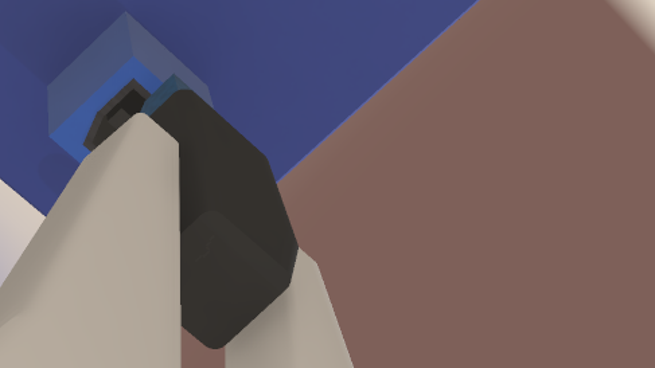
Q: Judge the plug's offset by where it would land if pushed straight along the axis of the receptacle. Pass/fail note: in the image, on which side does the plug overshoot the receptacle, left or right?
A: Right
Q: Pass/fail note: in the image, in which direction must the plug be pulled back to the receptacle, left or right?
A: Left
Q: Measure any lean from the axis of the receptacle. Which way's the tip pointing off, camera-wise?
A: Away from the camera.
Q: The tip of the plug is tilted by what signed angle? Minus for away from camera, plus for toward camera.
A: -1.5°
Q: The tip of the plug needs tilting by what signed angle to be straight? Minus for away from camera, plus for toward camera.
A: +1.5°
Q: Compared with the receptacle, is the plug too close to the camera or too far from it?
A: Too close
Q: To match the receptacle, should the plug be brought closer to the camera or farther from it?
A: Farther
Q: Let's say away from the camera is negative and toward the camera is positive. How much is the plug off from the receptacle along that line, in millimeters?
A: +1.7 mm
